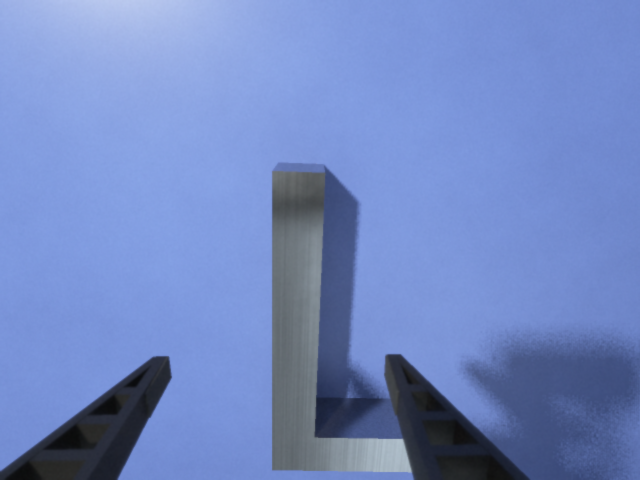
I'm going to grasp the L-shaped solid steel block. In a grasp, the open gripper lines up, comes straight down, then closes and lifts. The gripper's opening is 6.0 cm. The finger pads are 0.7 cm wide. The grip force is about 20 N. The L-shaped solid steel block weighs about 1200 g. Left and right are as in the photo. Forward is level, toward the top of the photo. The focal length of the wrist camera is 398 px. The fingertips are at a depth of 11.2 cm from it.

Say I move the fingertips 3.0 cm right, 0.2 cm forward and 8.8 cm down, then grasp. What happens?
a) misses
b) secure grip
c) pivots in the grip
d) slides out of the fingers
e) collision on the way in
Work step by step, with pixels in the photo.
Open fingertips: [293, 254] and [415, 253]
Their height above the table: 1.5 cm
Way in: a finger hits the L-shaped solid steel block at [291, 258].
Answer: e
